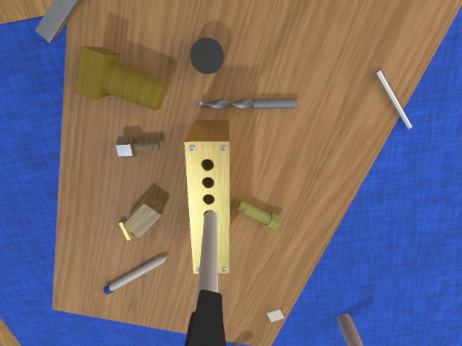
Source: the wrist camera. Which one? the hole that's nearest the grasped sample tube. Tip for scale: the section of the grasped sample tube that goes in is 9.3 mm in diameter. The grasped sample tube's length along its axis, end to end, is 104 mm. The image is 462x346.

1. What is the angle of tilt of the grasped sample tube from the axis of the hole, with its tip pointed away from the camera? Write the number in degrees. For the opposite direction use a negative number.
2
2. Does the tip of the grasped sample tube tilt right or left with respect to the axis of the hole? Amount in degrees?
1 degree left
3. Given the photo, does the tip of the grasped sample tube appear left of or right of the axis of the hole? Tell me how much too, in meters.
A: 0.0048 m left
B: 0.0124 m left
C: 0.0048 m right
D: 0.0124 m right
C
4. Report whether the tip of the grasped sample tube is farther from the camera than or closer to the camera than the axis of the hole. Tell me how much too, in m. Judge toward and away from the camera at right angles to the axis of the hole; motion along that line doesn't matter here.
0.0008 m farther
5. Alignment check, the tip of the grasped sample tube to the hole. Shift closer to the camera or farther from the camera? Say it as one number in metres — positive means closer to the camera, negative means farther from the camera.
0.0008
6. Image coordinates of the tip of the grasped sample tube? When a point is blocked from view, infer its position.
[211, 210]
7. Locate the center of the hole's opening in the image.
[208, 182]
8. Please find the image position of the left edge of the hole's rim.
[202, 182]
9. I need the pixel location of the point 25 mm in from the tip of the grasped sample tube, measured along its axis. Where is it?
[210, 231]
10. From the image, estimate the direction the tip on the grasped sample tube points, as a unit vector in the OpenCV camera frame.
[-0.05, -0.38, 0.92]
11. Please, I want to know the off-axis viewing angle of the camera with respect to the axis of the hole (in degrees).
26
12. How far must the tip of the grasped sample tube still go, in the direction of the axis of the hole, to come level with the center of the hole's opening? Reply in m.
0.0423 m
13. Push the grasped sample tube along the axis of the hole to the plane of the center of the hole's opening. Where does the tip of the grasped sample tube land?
[213, 184]
